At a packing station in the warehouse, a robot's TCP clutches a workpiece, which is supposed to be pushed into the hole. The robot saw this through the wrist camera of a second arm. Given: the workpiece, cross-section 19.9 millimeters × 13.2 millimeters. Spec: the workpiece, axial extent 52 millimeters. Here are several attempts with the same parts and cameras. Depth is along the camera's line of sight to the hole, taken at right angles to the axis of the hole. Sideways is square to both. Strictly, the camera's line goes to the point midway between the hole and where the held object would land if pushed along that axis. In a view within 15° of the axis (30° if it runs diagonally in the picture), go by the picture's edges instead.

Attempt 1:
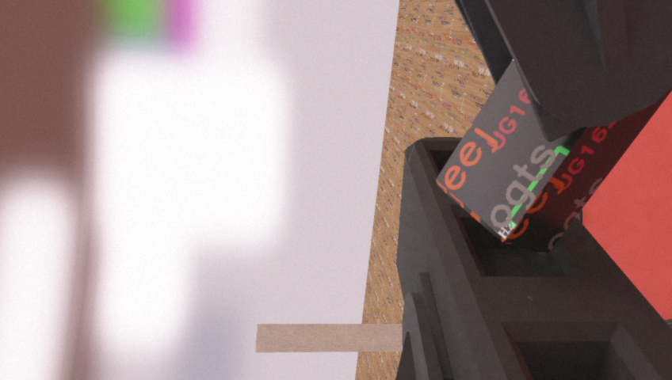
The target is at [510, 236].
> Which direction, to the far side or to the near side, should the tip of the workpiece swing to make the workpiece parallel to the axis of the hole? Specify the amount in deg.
18° to the far side

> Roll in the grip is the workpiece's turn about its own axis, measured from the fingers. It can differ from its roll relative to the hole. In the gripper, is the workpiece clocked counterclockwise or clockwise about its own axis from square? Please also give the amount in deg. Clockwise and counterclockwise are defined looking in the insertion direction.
24° counterclockwise

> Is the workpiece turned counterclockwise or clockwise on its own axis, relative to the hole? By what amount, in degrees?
25° counterclockwise
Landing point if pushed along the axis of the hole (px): [483, 241]
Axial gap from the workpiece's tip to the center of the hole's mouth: 5 mm

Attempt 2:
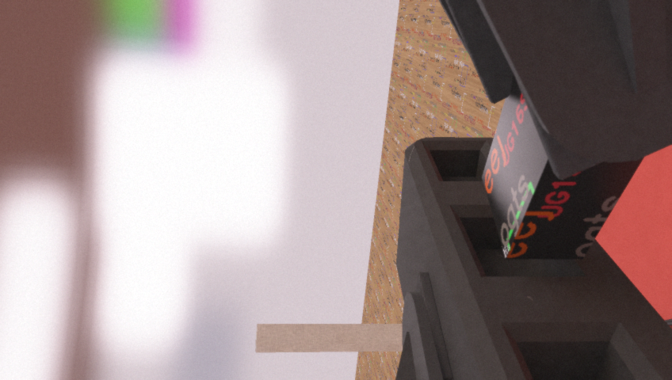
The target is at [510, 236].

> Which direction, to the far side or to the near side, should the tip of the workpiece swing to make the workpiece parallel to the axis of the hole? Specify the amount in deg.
17° to the near side

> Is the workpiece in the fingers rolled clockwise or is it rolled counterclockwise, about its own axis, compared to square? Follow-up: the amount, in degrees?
0°

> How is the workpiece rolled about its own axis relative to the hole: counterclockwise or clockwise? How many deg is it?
1° clockwise
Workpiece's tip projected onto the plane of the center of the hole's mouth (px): [522, 239]
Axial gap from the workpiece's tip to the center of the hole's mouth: 5 mm

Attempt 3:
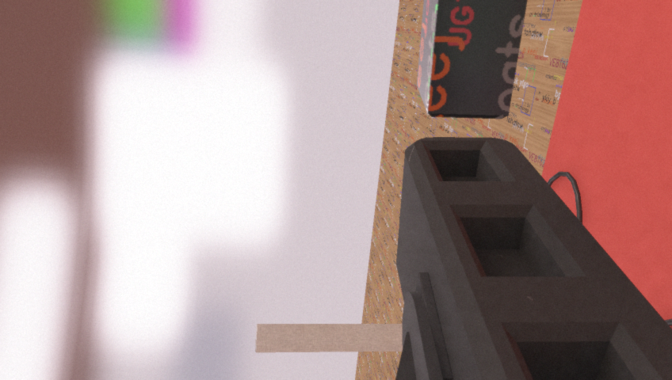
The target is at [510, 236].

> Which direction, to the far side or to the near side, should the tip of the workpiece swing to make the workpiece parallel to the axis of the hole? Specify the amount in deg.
3° to the far side

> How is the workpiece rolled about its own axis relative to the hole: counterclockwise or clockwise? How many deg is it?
4° clockwise
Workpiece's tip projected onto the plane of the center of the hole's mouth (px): [443, 215]
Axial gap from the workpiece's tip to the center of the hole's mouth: 24 mm

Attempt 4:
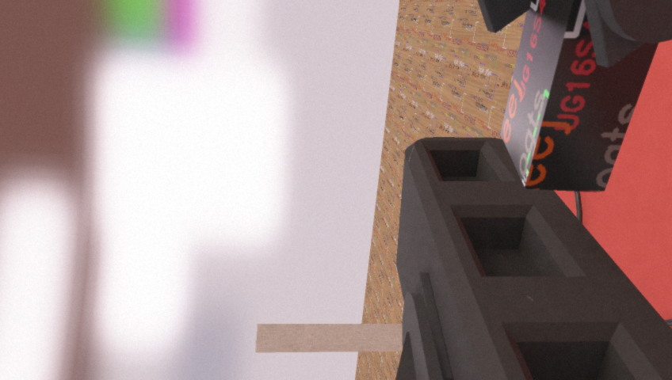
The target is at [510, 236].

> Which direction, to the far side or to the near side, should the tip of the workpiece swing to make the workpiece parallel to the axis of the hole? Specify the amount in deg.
5° to the near side

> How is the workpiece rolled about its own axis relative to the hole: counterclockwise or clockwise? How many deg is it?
5° clockwise
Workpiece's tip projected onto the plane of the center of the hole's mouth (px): [532, 226]
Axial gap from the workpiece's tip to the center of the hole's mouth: 14 mm

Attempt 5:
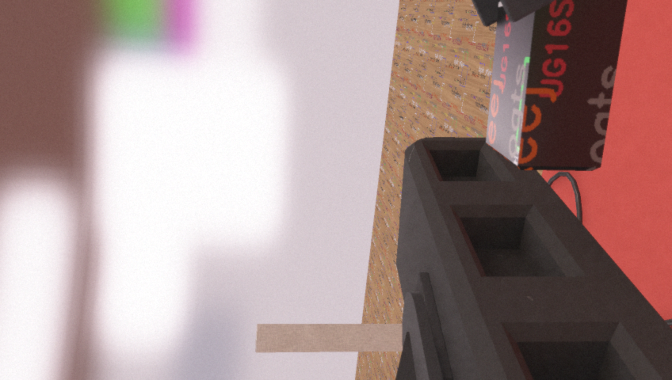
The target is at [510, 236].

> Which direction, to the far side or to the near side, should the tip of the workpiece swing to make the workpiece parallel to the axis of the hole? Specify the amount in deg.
11° to the far side

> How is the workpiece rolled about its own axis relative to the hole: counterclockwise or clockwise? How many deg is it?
3° clockwise
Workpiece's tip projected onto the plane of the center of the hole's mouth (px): [520, 233]
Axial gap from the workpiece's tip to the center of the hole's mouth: 16 mm

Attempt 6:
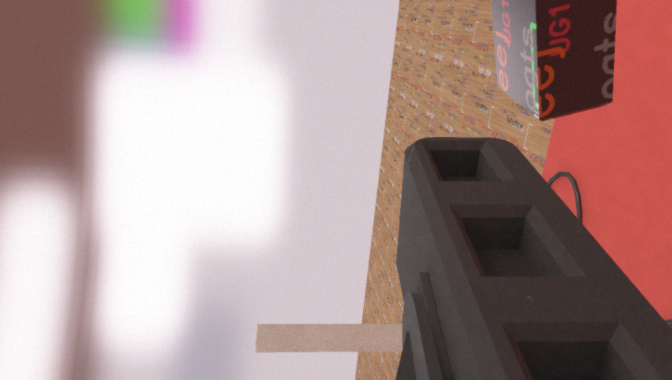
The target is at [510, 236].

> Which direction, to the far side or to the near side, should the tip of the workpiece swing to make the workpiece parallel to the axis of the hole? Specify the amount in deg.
7° to the near side

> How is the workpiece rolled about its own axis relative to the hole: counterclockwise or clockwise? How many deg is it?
4° counterclockwise
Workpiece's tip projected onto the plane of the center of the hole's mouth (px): [527, 201]
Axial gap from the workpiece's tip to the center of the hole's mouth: 23 mm

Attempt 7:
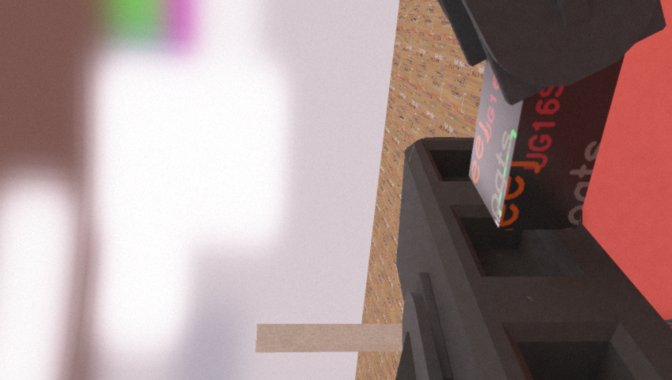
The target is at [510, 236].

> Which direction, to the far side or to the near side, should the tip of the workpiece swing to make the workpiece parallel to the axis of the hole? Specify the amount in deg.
0°

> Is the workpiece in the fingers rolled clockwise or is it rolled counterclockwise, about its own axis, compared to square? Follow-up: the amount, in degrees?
0°

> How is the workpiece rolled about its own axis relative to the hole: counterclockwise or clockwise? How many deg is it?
0°
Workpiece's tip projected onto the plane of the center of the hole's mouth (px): [510, 236]
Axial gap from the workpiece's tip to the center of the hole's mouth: 7 mm

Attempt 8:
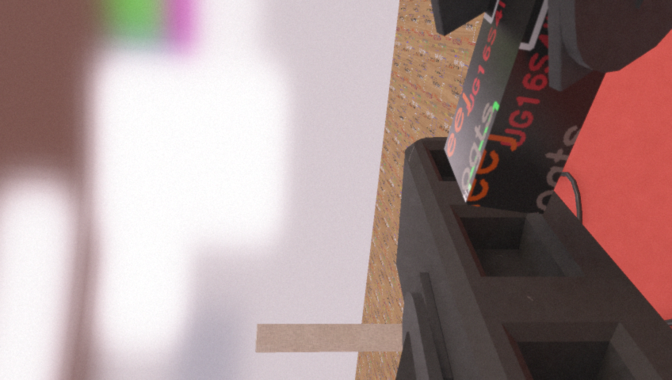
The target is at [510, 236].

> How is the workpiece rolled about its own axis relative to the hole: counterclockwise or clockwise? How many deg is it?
1° clockwise
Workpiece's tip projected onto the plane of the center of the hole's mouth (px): [478, 236]
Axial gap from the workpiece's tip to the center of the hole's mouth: 12 mm
